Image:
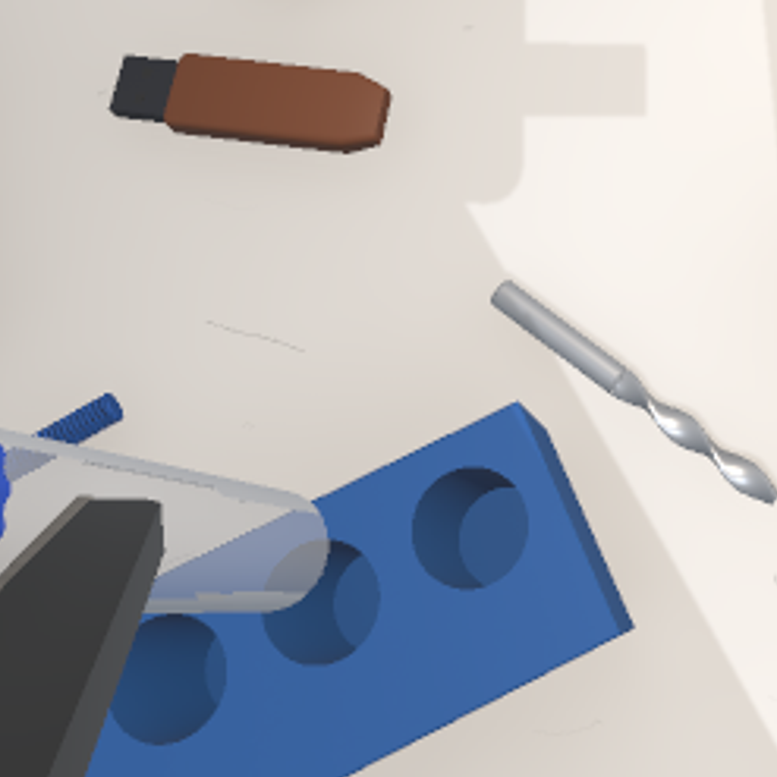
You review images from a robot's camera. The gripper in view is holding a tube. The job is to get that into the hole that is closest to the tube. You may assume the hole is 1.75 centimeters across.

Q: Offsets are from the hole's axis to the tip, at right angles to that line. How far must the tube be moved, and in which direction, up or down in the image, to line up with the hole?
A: 6.4 mm down
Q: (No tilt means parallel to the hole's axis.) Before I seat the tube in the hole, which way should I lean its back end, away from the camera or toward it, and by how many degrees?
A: Toward the camera, by 3 degrees.
